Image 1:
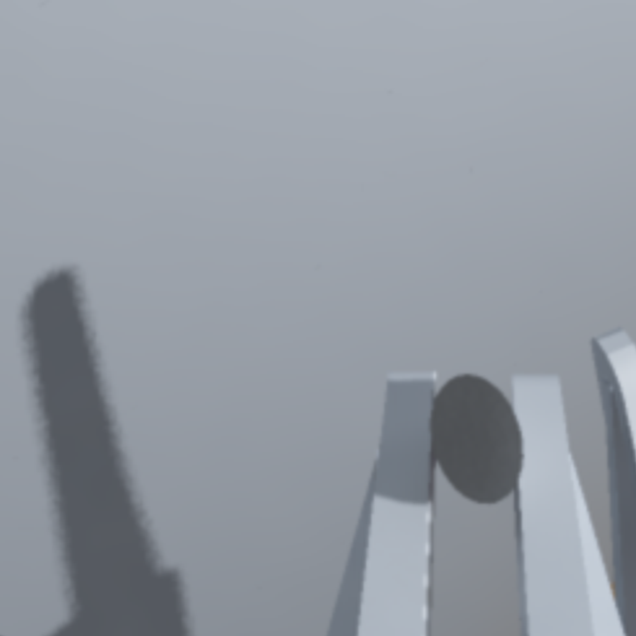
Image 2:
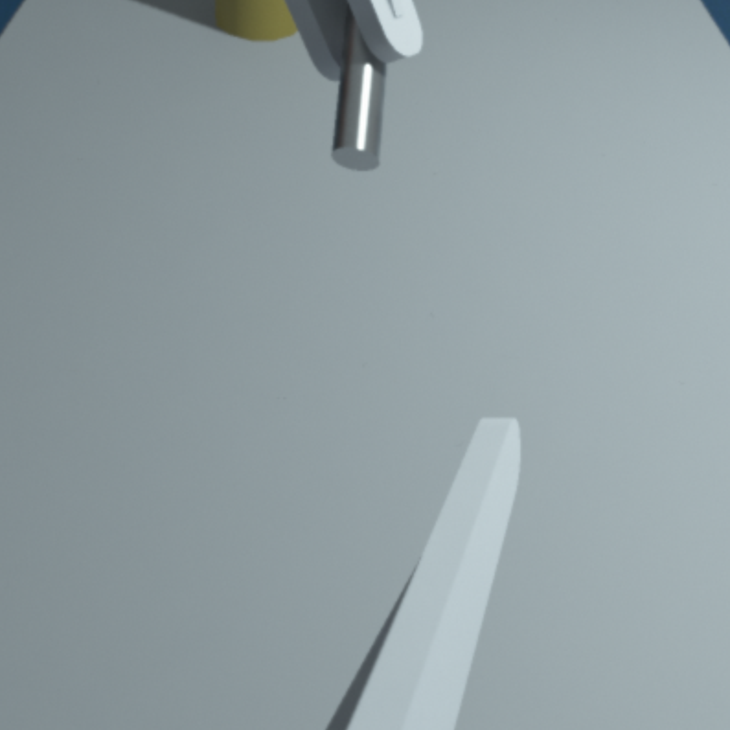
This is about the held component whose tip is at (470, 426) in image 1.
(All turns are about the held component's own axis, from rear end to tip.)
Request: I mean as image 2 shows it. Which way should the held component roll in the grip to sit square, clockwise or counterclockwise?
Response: Counterclockwise
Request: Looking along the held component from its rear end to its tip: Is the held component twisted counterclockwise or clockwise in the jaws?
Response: Counterclockwise
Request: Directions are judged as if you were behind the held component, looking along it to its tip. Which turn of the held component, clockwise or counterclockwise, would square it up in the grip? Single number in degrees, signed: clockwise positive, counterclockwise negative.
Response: 18
